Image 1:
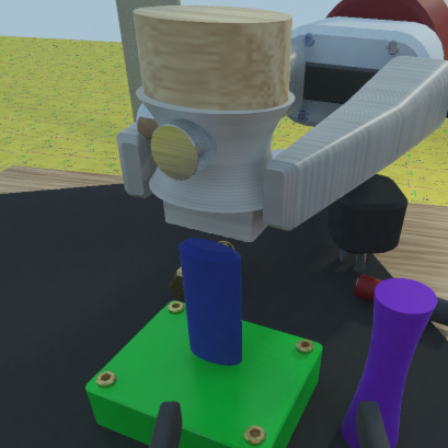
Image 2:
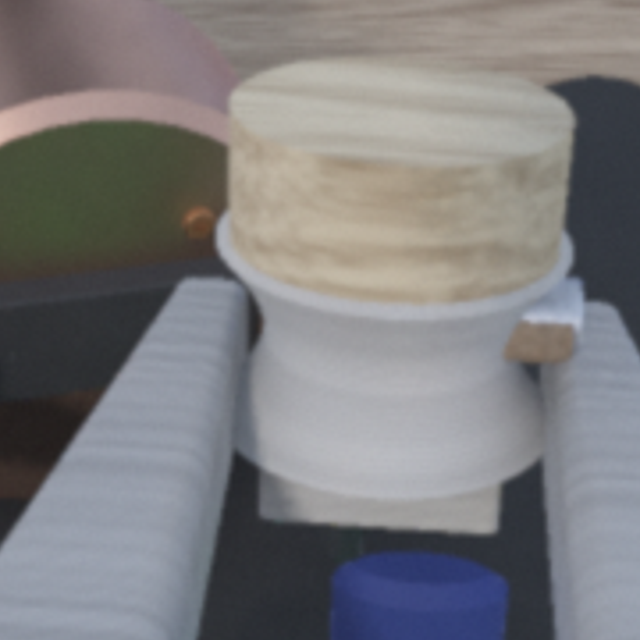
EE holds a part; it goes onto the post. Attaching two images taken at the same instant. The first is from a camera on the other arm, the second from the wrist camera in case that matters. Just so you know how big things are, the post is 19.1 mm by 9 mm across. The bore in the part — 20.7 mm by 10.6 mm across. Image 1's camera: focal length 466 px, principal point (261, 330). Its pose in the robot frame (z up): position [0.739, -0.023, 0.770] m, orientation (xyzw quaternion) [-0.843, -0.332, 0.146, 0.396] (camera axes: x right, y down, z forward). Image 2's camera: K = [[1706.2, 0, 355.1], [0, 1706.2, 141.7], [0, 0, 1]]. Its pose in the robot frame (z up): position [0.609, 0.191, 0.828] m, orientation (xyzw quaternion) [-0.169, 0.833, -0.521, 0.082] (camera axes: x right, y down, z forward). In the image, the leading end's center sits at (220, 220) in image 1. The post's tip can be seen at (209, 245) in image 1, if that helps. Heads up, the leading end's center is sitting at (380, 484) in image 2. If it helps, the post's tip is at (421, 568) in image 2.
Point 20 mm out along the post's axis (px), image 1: (204, 174)
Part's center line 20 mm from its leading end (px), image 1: (217, 141)
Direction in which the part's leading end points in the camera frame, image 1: [-0.02, 0.76, 0.64]
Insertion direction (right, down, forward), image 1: [-0.02, 0.77, 0.64]
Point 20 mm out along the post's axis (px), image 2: (432, 416)
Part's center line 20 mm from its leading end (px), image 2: (389, 326)
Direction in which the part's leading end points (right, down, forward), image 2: [-0.04, 0.90, 0.44]
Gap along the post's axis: 9.4 mm
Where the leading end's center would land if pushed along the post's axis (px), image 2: (376, 553)
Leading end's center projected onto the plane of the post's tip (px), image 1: (221, 252)

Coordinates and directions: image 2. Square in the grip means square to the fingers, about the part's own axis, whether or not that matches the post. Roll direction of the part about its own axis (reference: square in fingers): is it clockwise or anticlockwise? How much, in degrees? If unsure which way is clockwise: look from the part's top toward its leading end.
0°

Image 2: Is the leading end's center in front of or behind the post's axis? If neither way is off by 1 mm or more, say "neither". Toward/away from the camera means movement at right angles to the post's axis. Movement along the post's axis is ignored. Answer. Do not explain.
Behind

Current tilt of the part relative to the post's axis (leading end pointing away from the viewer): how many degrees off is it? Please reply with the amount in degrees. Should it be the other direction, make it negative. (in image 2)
0

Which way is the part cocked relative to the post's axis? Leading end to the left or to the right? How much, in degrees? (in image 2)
0°

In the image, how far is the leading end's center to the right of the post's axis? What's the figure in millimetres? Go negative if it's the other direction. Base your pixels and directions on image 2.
-5.0

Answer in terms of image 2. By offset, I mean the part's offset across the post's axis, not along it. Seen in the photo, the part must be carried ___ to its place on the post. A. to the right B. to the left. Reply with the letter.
A

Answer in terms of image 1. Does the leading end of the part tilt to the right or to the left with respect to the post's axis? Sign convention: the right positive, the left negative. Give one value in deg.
0
